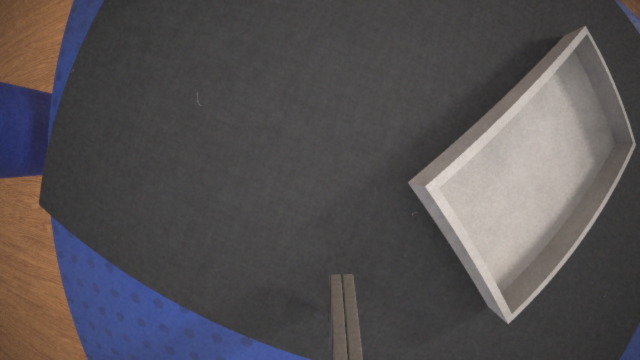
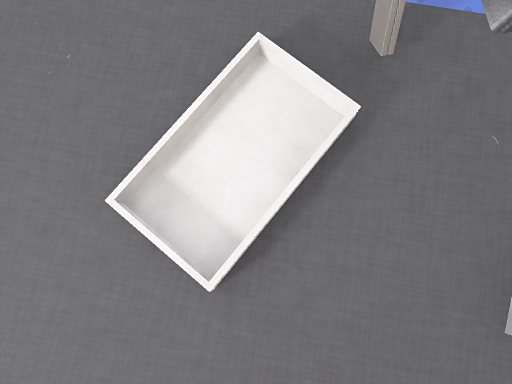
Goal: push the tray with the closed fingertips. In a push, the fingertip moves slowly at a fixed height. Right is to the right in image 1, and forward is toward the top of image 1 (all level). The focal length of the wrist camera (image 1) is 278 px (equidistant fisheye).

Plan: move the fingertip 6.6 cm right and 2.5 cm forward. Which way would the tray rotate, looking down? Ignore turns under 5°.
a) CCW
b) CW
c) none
c
